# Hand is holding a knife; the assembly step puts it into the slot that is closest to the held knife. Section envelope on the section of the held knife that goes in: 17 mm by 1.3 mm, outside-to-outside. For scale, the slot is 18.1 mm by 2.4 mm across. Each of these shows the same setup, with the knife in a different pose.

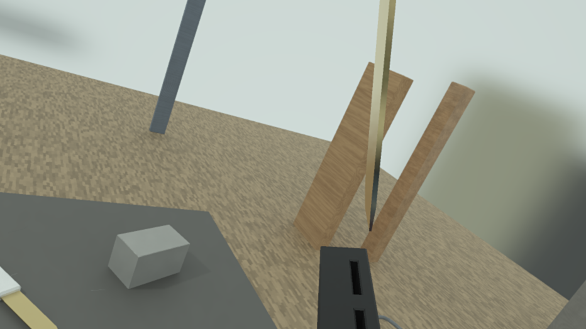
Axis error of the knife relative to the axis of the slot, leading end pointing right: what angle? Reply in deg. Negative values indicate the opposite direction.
0

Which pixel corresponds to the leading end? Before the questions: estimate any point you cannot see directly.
(368, 218)

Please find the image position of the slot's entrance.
(355, 275)

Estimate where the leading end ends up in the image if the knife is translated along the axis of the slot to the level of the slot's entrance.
(361, 285)

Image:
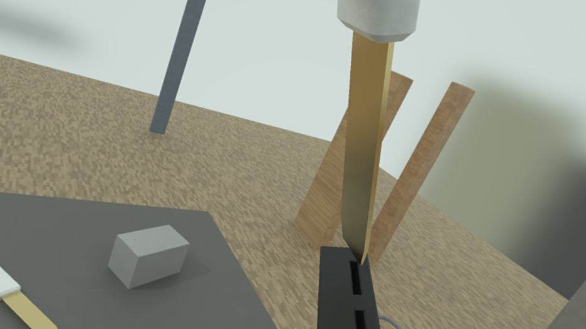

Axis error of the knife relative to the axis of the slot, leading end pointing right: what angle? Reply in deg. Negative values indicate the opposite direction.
-1

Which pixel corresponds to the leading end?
(352, 250)

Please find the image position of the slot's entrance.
(355, 275)

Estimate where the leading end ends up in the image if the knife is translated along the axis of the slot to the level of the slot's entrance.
(350, 273)

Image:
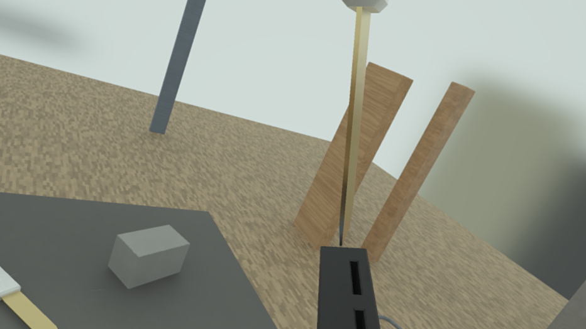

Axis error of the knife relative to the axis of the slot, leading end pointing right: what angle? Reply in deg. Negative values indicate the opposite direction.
-1

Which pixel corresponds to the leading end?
(344, 236)

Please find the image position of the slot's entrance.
(355, 275)

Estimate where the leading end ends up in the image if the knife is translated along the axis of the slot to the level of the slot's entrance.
(342, 269)

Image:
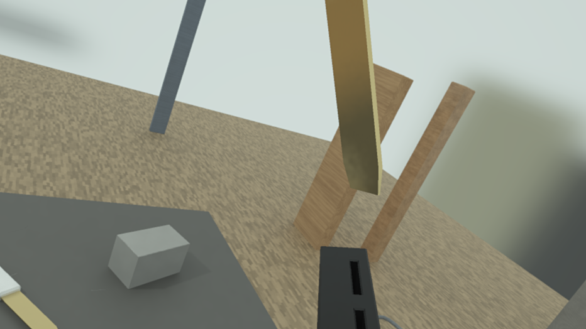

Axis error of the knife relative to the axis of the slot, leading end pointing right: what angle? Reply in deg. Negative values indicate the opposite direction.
+10

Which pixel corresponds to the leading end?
(364, 191)

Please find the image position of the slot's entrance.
(355, 275)

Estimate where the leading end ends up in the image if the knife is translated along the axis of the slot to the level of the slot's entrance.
(357, 276)

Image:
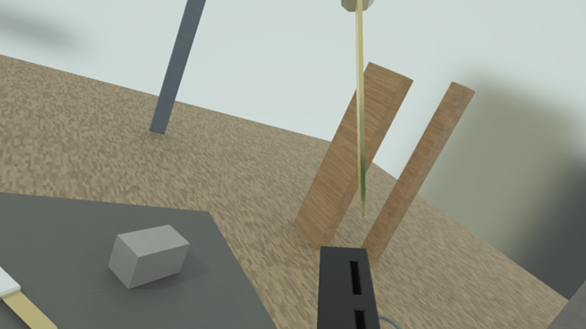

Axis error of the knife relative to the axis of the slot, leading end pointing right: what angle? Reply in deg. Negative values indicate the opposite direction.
+6

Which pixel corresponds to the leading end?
(362, 213)

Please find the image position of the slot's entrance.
(355, 275)

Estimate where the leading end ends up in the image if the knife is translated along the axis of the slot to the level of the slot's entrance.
(357, 265)

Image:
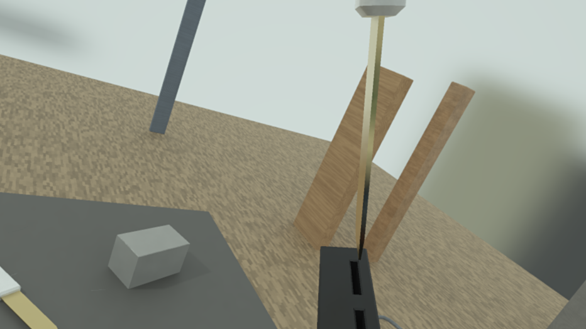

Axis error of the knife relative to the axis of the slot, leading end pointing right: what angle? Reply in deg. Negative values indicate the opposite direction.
0

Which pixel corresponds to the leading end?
(358, 248)

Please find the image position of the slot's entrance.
(355, 275)

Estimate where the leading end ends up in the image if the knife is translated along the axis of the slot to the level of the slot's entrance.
(355, 275)

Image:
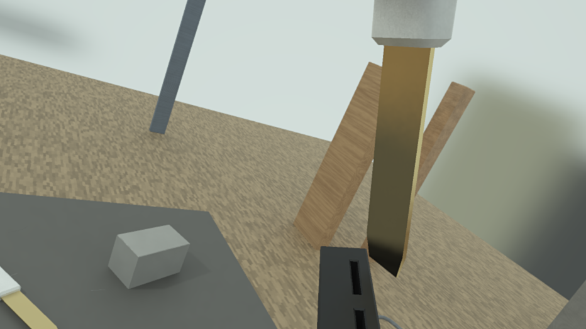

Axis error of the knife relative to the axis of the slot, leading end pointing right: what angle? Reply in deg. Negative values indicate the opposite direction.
0

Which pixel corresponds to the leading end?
(382, 266)

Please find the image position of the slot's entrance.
(355, 275)

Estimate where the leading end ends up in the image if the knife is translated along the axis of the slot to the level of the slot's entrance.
(381, 275)
